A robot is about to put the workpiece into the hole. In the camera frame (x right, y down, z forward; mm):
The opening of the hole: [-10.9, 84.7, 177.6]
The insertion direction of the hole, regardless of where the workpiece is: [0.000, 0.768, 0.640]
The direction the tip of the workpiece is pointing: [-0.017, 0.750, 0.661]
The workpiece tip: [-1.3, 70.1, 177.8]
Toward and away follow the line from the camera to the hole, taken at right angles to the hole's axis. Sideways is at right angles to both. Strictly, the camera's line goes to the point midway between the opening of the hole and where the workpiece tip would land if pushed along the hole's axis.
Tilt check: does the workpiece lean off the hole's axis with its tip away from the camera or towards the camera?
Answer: Away

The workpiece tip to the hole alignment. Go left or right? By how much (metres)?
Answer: 0.0102 m left

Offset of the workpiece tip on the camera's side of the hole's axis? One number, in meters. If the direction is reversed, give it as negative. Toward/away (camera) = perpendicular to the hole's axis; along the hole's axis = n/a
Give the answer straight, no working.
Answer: -0.0088

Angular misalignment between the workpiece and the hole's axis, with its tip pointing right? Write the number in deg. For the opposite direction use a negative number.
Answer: -1
